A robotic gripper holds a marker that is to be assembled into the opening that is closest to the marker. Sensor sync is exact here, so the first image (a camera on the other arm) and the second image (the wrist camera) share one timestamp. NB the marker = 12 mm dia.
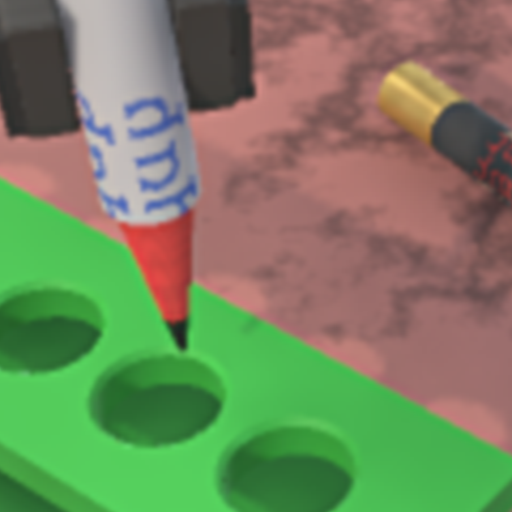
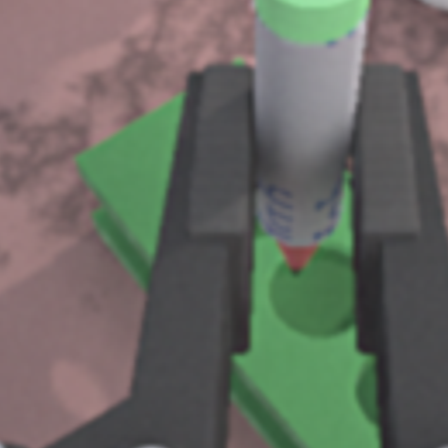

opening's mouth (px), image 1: (160, 395)
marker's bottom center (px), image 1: (183, 348)
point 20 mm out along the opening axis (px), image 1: (140, 283)
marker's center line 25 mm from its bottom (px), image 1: (151, 195)
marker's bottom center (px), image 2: (295, 272)
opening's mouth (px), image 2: (319, 289)
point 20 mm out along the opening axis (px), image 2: (321, 234)
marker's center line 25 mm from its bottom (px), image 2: (299, 208)
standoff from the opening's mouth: 7.2 mm
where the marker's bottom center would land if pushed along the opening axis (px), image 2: (296, 291)
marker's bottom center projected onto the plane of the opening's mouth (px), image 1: (189, 387)
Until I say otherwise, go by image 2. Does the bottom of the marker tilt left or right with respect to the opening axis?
left
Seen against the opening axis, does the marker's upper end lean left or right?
right
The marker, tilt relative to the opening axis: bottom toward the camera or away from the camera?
away
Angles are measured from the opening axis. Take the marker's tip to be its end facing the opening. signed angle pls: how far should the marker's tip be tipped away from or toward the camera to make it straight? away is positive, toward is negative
-4°
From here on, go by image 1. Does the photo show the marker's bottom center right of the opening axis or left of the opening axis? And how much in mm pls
right, 3.9 mm
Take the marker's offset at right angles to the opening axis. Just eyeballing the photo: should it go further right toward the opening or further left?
It should go further left.
